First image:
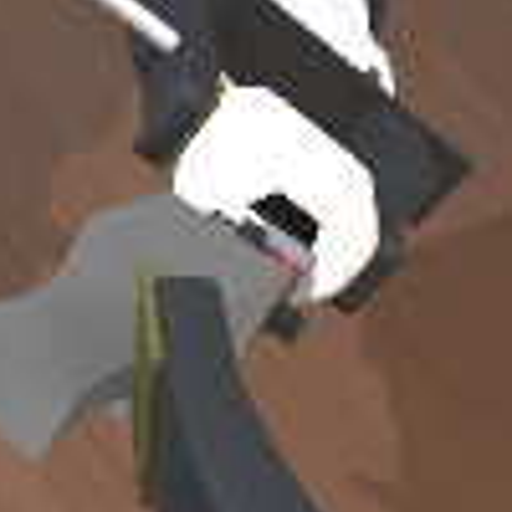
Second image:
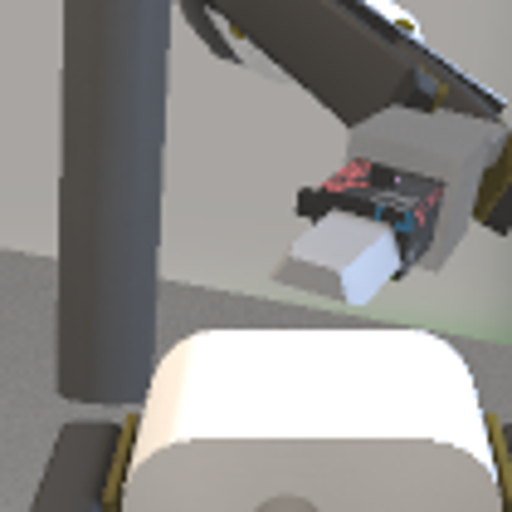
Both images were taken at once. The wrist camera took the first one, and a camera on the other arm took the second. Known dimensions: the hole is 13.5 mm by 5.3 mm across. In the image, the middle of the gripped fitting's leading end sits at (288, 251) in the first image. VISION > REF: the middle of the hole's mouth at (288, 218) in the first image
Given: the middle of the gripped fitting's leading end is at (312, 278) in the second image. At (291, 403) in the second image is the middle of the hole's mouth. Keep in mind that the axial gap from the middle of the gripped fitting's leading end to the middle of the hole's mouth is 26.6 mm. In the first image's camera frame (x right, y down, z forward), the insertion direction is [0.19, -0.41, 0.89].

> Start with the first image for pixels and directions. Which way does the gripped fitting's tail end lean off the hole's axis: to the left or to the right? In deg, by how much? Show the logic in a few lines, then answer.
Tip at (288, 251)
50 mm back along its center line: (140, 316)
If it were straight, that would be at (275, 415)
The difference has a component of 142.2 px to the left
At about 9.76 px/mm, that's 142.2 / 9.76 = 14.6 mm
Its tail end leans asin(14.6 / 50) = 17° that way, so its tip points to the right
Final answer: 17 deg left
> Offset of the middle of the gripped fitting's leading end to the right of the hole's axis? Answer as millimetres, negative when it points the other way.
+0.4
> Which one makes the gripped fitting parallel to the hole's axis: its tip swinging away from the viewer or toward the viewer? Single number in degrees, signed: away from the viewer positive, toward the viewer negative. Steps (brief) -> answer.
Tip at (288, 251)
50 mm back along its center line: (140, 316)
If it were straight, that would be at (275, 415)
The difference has a component of 75.6 px toward the viewer
At about 8.8 px/mm, that's 75.6 / 8.8 = 8.6 mm
Its tail end leans asin(8.6 / 50) = 10° that way, so its tip points away from the viewer
Final answer: -10
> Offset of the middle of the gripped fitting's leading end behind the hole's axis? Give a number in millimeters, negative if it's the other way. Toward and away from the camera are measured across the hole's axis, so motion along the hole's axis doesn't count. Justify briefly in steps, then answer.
The first image: tip at (288, 251), hole at (288, 218)
The second image: tip at (312, 278), hole at (291, 403)
Let g be the gap along the axis, d the offset away from the first image's camera, and s the offset to the right in the first image
s ≈ 0.4 mm
In the first image it looks 4.4 mm out along the axis: 0.31 g + 0.95 d = 4.4
In the second image it looks 15.1 mm out along the axis: 0.45 g - 0.75 d + 0.5 s = 15.1
Solving: g = 26.4 mm, d = -4.0 mm
Final answer: -4.0
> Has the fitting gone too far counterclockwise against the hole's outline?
Yes
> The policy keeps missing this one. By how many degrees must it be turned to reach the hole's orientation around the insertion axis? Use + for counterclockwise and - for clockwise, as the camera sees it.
-10°
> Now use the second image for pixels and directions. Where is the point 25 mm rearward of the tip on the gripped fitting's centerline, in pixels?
(373, 221)
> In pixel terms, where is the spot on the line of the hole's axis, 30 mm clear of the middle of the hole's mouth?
(295, 295)
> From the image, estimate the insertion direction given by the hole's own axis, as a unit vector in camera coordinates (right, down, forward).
[0.00, 0.50, -0.87]
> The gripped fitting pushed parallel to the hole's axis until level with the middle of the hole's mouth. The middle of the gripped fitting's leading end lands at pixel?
(312, 371)
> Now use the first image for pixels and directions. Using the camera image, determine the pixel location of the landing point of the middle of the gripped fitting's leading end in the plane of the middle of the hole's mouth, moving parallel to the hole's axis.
(293, 193)
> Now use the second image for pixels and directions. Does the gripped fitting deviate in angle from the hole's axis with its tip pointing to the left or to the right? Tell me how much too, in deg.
20 deg left
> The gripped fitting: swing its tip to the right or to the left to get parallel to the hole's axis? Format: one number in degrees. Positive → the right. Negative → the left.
+20
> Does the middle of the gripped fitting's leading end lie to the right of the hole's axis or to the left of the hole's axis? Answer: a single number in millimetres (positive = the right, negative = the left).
+2.1
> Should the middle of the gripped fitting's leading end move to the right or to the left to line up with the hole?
left
